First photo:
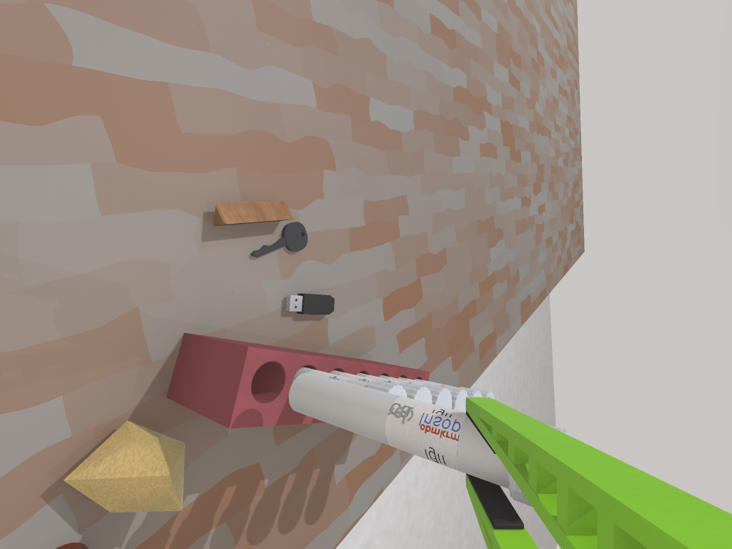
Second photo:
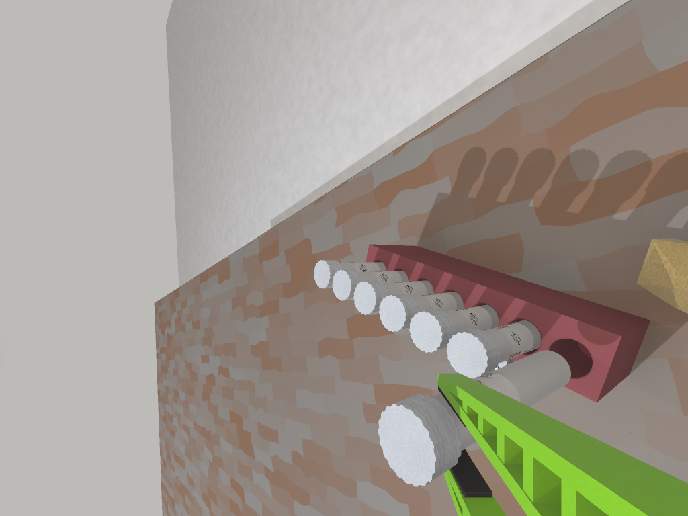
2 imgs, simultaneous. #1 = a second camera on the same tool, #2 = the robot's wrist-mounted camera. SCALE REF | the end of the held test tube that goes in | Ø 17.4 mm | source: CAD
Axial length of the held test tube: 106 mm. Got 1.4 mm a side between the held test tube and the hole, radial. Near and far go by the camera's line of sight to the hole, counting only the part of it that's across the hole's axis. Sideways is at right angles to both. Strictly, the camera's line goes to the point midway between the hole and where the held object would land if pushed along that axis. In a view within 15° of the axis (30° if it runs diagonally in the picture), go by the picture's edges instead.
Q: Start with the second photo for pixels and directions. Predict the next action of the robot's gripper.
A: It's lined up and straight, so push it straight in.
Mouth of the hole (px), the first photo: x=269, y=382
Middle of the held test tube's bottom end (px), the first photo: x=302, y=391
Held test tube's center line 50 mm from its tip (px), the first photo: x=393, y=419
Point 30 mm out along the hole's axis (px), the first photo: x=311, y=395
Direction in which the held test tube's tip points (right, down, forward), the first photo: [-0.78, 0.00, 0.62]
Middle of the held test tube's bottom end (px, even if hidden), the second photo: x=551, y=368
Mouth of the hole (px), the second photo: x=569, y=358
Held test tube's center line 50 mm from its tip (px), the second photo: x=500, y=394
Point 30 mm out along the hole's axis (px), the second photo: x=546, y=369
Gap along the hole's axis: 24 mm
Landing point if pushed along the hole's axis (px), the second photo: x=569, y=358
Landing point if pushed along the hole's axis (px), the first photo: x=269, y=381
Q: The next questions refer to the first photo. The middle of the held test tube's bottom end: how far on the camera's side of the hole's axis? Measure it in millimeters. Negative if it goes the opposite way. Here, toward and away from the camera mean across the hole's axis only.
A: 0
